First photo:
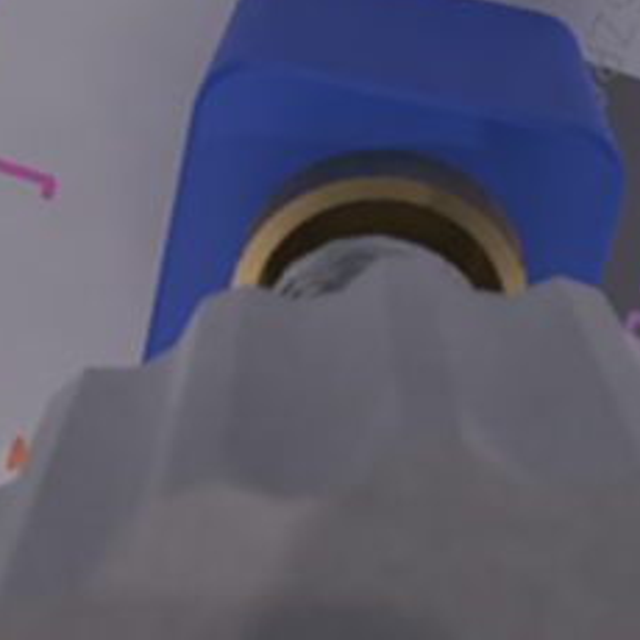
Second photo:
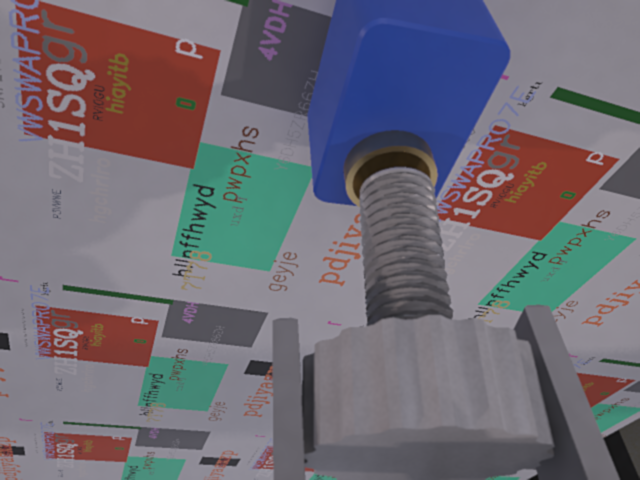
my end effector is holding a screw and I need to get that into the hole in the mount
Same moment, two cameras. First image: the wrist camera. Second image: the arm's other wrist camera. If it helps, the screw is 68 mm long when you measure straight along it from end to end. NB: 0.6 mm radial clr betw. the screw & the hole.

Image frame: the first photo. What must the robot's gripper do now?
Tilt the screw's rear end 3 degrees left and 7 degrees away from the camera, pivoting on its tip. Move the screw 0.8 mm toward the camera. Then push it straight in.
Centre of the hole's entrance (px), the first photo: (379, 318)
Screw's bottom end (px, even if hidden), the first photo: (371, 351)
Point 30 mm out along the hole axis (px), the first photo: (367, 539)
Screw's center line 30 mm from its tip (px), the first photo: (387, 541)
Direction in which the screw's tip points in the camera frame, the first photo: [-0.06, -0.14, 0.99]
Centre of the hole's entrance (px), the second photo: (391, 181)
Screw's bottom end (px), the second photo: (396, 190)
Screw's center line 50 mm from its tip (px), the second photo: (414, 372)
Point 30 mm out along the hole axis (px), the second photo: (410, 269)
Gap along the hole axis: 4.2 mm
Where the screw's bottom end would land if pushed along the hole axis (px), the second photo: (393, 179)
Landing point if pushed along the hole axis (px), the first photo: (373, 326)
